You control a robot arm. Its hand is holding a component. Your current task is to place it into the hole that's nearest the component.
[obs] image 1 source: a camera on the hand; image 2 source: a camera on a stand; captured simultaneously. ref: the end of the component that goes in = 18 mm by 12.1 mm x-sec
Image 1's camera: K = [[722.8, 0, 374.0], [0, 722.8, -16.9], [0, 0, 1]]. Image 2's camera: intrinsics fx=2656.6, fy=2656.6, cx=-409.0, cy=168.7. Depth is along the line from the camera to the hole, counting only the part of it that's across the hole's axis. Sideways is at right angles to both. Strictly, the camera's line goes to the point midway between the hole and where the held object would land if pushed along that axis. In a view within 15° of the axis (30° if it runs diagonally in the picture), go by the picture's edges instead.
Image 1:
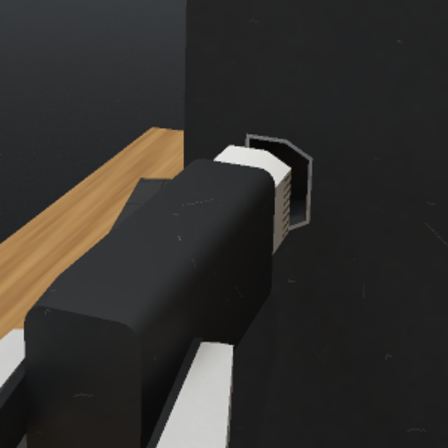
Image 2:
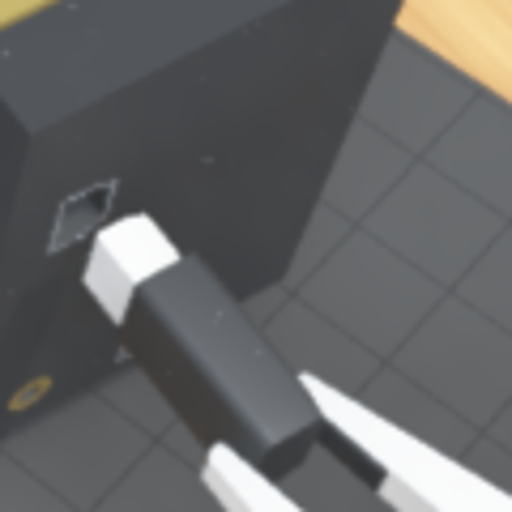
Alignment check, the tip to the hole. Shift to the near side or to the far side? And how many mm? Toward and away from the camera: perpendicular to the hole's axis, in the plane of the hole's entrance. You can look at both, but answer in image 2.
2.5 mm to the far side
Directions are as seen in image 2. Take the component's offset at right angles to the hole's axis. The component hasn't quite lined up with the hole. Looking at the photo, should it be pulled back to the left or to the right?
It should be pulled back to the left.
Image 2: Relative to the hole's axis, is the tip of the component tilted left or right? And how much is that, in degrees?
0.0°
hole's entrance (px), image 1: (277, 185)
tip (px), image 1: (259, 194)
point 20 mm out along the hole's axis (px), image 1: (237, 234)
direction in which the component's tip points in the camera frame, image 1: [0.21, -0.15, 0.96]
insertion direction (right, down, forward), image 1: [0.21, -0.15, 0.96]
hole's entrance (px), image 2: (82, 214)
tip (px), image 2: (114, 244)
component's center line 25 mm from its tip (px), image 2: (191, 339)
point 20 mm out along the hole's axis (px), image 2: (142, 288)
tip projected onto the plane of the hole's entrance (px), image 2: (84, 207)
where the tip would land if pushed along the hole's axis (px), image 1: (278, 172)
